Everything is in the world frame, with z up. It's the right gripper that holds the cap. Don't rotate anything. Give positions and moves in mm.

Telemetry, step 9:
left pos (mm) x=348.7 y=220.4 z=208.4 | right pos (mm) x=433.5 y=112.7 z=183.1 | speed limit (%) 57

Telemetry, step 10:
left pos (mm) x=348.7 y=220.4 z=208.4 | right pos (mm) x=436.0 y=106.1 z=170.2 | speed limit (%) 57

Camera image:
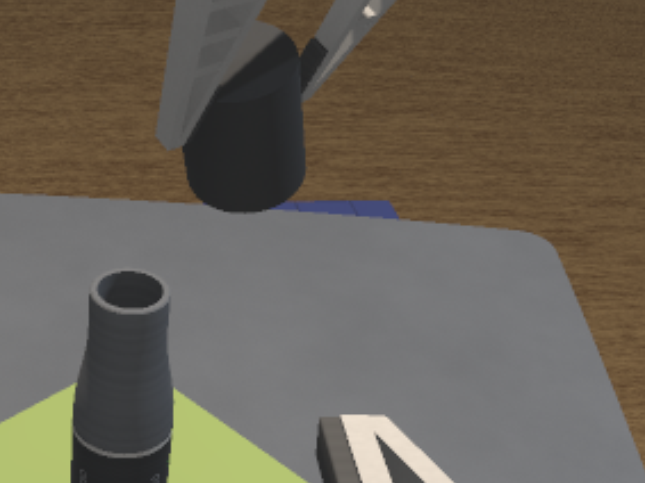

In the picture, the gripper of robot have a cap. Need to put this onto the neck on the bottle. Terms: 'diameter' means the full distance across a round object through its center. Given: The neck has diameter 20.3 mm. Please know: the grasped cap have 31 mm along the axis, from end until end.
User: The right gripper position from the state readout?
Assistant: x=436.0 y=106.1 z=170.2

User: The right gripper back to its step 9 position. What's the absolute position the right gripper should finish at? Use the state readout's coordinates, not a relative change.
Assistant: x=433.5 y=112.7 z=183.1

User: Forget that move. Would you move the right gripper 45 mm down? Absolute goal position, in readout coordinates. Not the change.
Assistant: x=436.0 y=106.1 z=125.2

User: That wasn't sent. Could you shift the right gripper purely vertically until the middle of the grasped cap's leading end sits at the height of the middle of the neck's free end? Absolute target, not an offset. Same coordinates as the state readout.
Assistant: x=436.0 y=106.1 z=121.7
